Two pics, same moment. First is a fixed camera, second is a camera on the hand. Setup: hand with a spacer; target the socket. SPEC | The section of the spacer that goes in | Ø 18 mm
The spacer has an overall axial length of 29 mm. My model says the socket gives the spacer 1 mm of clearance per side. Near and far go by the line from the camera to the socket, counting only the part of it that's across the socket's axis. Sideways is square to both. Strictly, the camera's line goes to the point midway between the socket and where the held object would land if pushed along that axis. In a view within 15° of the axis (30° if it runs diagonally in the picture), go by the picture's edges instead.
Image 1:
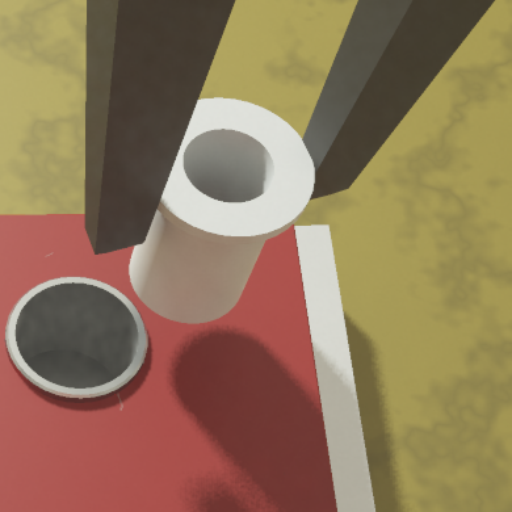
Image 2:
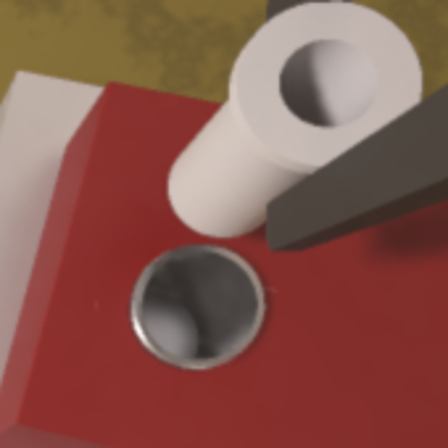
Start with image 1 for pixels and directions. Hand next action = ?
Swing the spacer's back end 3° left, pivoting on its tip. Move the spacer 14.5 mm left and 9.3 mm closer to the camera. Then push it straight in.
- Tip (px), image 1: (186, 274)
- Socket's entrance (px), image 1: (76, 334)
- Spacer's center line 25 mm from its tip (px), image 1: (222, 180)
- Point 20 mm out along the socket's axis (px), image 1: (90, 267)
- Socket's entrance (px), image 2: (199, 305)
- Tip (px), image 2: (223, 186)
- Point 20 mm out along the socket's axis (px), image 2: (259, 264)
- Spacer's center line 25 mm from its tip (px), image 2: (312, 98)
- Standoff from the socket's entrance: 10.2 mm
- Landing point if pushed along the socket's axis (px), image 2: (195, 211)
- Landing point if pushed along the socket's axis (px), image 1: (176, 308)
